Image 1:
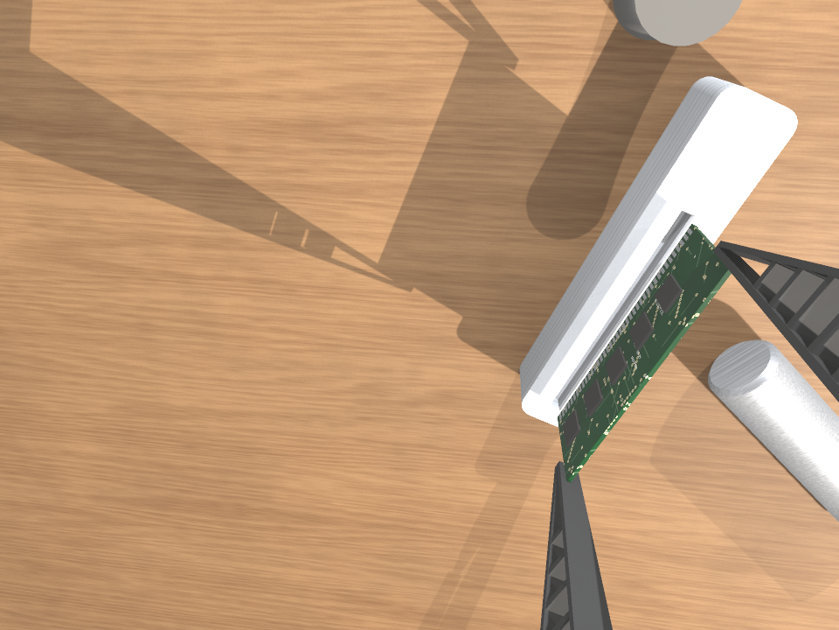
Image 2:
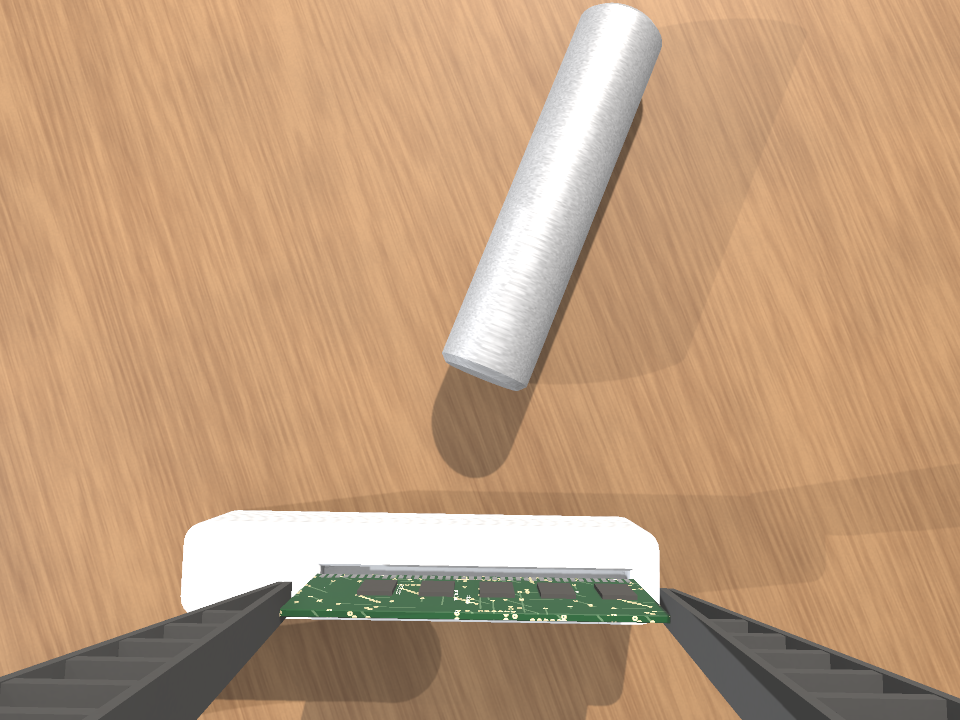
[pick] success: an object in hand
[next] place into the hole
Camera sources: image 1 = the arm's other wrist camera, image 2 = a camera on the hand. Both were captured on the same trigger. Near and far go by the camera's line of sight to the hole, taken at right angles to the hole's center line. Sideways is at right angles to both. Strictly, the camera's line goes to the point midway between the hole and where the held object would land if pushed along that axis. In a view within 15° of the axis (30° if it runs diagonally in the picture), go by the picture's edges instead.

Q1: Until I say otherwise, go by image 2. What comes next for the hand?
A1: It's lined up and straight, so push it straight in.
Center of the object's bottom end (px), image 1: [619, 330]
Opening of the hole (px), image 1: [614, 320]
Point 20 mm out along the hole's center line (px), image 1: [625, 350]
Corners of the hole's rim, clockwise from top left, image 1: [682, 211], [692, 216], [559, 408], [551, 405]
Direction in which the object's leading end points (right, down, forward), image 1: [0.12, -0.47, 0.88]
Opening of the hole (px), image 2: [475, 575]
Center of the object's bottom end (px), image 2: [475, 579]
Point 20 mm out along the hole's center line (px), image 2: [475, 594]
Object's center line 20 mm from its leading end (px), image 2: [475, 599]
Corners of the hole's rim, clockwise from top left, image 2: [320, 566], [630, 571], [630, 584], [319, 579]
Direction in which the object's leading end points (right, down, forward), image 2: [-0.01, 0.10, 1.00]
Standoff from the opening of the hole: 7 mm
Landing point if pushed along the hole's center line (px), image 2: [475, 573]
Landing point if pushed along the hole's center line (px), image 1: [615, 320]
